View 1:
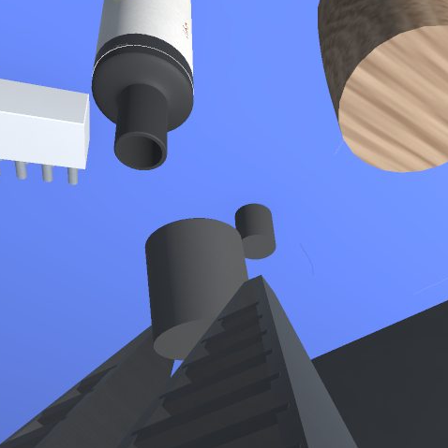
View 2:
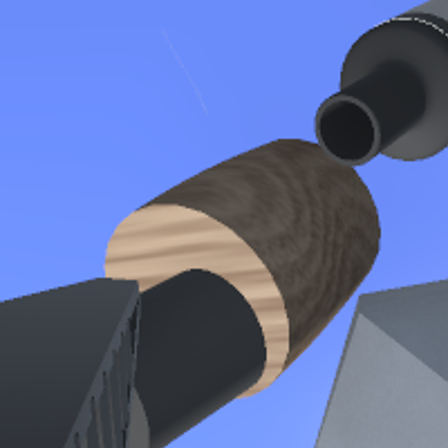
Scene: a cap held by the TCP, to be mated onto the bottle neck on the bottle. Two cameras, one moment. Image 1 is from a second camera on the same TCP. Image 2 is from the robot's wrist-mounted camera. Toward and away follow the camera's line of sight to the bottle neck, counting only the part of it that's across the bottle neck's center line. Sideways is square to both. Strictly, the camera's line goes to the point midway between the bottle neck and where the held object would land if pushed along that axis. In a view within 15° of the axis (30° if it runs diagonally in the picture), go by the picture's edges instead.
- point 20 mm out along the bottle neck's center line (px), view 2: (279,176)
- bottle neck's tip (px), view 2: (346,131)

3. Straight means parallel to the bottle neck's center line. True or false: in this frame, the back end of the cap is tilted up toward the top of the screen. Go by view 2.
True

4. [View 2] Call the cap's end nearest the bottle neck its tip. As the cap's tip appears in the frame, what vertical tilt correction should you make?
Tip tilted up
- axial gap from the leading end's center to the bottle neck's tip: 3.6 cm
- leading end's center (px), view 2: (216,330)
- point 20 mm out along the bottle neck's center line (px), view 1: (137,216)
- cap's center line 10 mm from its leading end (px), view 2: (156,365)

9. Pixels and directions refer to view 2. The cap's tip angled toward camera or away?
toward

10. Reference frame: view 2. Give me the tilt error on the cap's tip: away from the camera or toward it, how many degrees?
Toward the camera, 6°

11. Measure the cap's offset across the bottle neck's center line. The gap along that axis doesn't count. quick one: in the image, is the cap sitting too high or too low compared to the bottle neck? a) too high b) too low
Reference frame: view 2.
b
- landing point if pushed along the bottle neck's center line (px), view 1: (191,119)
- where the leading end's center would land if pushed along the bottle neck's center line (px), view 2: (344,220)
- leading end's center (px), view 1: (194,244)

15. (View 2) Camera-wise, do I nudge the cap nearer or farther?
nearer

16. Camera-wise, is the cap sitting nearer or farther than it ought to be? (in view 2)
farther
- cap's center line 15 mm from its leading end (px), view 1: (204,318)
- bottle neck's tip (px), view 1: (140,152)
